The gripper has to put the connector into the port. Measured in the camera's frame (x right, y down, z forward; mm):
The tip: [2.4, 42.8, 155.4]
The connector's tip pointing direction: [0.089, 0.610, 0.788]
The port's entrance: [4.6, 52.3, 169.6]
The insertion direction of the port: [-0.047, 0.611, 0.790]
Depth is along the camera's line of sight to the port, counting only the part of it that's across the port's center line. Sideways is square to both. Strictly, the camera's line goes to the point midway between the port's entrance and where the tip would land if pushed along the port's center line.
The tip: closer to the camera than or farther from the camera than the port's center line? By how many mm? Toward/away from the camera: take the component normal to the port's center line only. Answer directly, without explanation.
Closer, 2 mm

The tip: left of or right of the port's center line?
Left

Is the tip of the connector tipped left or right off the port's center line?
Right
